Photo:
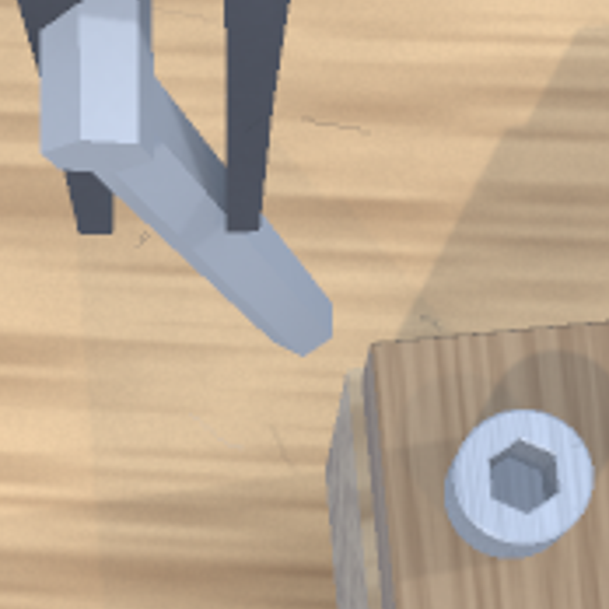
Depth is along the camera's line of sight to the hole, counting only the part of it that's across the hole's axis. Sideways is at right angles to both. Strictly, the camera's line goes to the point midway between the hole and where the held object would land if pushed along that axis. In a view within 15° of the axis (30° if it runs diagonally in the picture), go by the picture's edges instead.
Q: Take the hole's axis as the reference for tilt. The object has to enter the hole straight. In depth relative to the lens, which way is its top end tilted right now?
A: Toward the lens
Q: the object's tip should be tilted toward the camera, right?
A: yes
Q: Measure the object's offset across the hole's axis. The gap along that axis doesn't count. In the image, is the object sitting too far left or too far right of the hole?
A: Left
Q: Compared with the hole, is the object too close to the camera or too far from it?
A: Too far
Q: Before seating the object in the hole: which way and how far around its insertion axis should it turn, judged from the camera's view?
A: counterclockwise 5°
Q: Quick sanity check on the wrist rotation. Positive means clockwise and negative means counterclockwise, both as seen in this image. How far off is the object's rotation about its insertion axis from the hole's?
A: 5°
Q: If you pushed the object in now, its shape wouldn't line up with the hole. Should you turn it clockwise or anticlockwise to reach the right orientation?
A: Turn it anticlockwise.
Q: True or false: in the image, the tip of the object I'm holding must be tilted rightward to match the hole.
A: False
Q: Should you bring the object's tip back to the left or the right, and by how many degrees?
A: The left, 9°
